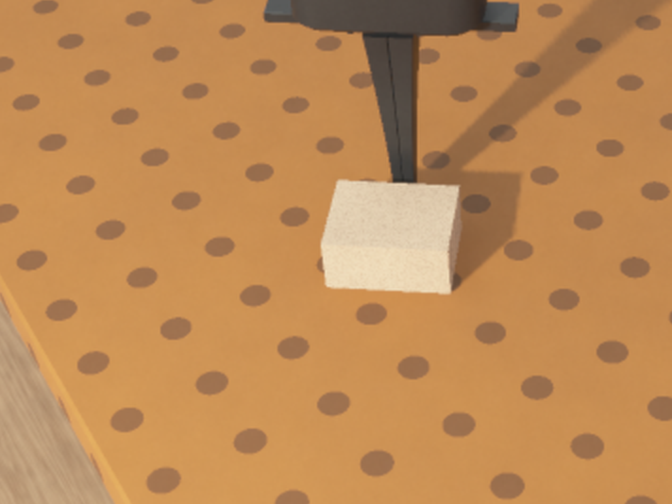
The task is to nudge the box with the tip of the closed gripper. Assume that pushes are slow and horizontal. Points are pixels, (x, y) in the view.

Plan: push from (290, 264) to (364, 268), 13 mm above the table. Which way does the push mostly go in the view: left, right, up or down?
right

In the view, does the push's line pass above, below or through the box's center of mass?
Below it

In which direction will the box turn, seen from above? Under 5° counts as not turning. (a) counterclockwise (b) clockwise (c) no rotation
a
